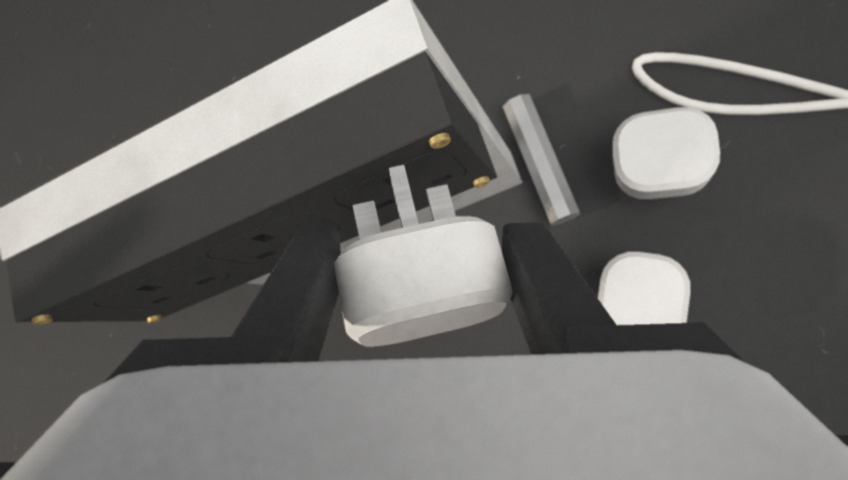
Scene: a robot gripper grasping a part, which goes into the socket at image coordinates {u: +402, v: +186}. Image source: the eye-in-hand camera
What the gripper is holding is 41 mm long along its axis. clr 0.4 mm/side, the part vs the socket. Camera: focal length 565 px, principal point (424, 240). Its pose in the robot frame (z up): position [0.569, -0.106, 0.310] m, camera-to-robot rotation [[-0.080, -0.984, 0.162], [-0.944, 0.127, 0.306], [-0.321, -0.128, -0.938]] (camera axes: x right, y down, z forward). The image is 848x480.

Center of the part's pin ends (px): (398, 182)
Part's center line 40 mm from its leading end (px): (431, 321)
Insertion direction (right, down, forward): [-0.31, -0.92, 0.23]
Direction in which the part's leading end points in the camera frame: [-0.23, -0.92, 0.31]
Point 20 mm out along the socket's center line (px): (421, 242)
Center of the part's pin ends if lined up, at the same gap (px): (409, 206)
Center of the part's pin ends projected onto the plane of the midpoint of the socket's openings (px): (390, 159)

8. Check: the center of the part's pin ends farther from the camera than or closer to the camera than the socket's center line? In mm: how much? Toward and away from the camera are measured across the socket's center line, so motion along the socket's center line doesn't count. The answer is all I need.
Closer, 25 mm

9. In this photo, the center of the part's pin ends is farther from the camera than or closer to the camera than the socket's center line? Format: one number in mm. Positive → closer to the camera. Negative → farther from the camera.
+25

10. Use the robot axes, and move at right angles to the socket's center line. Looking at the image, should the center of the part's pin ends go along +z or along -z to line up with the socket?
-z

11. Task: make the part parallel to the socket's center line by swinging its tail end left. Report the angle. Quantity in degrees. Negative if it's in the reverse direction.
-4.2

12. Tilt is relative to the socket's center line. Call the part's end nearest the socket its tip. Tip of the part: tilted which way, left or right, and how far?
4.2° to the right

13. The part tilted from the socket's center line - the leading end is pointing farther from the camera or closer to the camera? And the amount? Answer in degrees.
Farther, 4.4°

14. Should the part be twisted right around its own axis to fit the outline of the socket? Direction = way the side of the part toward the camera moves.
No

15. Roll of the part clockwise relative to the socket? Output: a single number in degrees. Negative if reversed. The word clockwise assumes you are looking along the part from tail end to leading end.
+20.2

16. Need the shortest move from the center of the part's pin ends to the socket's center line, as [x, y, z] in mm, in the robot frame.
[-1.4, 5.7, -23.9]

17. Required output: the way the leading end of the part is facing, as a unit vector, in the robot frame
[0.98, 0.19, -0.09]
